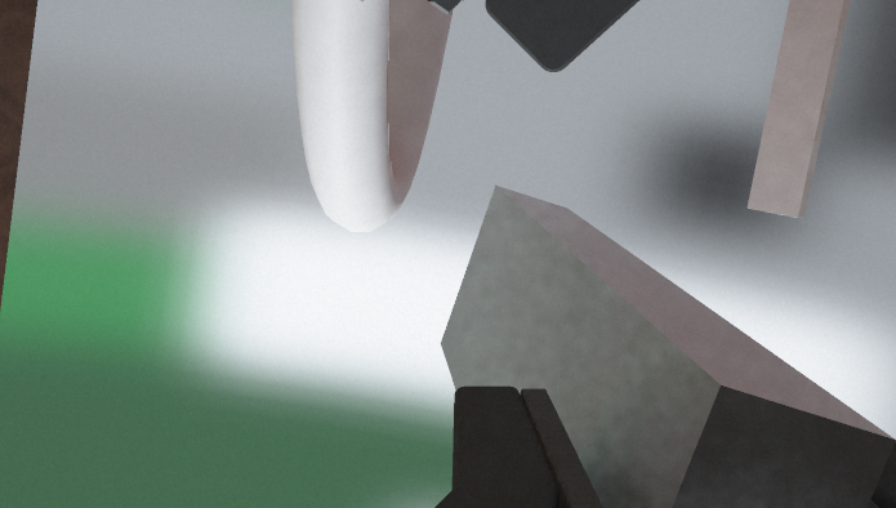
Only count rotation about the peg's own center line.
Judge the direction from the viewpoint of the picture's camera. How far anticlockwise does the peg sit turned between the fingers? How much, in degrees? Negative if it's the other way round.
-17.9
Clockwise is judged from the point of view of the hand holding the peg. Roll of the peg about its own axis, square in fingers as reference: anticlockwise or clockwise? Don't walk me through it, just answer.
clockwise
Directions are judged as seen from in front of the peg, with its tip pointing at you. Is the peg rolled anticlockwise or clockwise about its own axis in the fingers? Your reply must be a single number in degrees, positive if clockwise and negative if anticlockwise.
-17.9
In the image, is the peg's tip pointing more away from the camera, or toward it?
away
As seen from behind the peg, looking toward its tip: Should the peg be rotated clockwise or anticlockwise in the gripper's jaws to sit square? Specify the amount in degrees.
anticlockwise, 17.9 deg
